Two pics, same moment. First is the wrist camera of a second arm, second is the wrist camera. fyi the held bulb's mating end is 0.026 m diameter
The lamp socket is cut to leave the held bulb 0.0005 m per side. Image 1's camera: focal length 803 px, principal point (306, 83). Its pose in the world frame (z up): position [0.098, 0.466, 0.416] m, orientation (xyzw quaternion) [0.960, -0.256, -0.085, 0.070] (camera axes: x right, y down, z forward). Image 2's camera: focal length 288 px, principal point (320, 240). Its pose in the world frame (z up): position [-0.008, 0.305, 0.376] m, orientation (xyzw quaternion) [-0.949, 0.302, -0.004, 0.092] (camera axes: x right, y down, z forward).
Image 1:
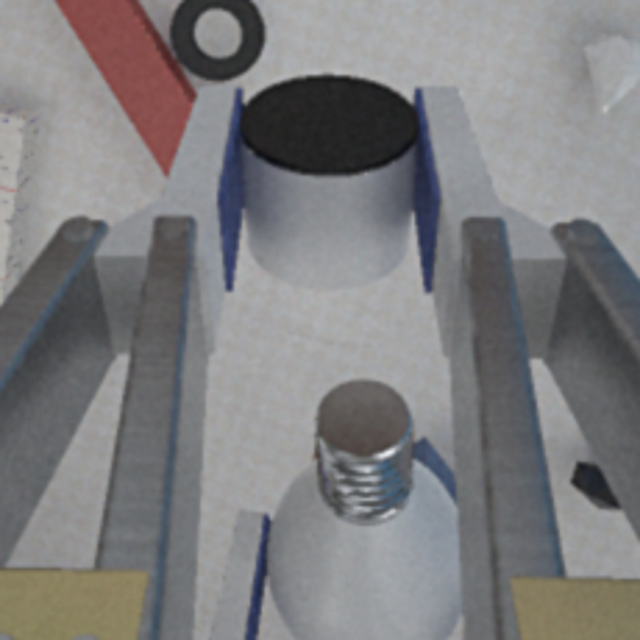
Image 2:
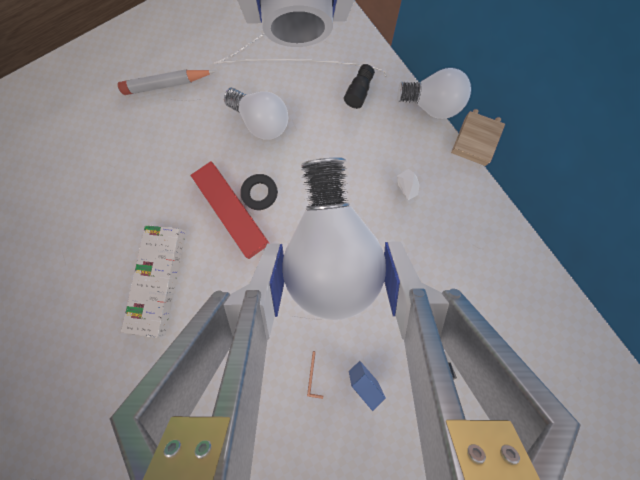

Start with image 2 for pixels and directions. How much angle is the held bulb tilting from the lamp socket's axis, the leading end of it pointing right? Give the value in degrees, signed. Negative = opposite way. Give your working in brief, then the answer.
Leading end at (323, 161)
50 mm back along its center line: (332, 250)
If it were straight, that would be at (328, 250)
The difference has a component of 4.0 px right
At about 1.74 px/mm, that's 4.0 / 1.74 = 2.3 mm
Its rear end leans asin(2.3 / 50) = 3° that way, so its leading end points left
Final answer: -3

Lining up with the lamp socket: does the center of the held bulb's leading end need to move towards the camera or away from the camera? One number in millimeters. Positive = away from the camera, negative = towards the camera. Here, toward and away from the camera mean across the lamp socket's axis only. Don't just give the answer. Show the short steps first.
Image 2: leading end at (323, 161), lamp socket at (298, 28)
Image 1: leading end at (363, 415), lamp socket at (327, 232)
Let g be the gap along the axis, d the offset away from image 2's camera, and s the offset to the right in image 2
s ≈ 9.2 mm
In image 2 it looks 59.3 mm out along the axis: 0.88 g + 0.47 d - 0.01 s = 59.3
In image 1 it looks 46.4 mm out along the axis: 0.77 g - 0.63 d + 0.04 s = 46.4
Solving: g = 64.4 mm, d = 5.7 mm
Final answer: -5.7
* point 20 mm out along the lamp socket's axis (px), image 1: (327, 302)
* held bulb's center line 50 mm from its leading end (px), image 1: (366, 533)
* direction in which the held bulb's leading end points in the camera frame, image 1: [-0.05, -0.88, -0.48]
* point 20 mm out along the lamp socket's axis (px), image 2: (300, 71)
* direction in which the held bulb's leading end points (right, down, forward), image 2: [-0.10, -0.98, -0.14]
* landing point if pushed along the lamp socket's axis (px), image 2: (316, 34)
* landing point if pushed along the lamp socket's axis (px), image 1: (371, 217)
